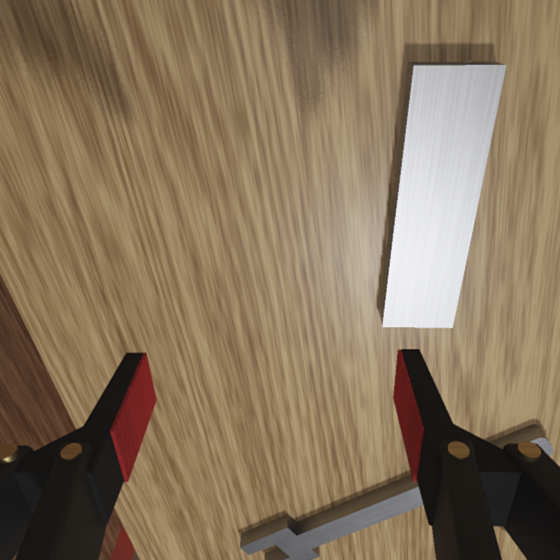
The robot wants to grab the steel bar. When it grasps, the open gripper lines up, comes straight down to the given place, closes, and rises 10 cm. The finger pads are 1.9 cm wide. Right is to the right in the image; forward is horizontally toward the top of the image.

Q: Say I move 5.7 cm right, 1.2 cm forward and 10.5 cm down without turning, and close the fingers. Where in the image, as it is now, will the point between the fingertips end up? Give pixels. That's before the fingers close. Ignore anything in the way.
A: (403, 209)

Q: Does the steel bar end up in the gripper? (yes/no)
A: yes

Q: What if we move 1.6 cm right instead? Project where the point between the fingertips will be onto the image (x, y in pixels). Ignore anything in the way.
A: (323, 376)
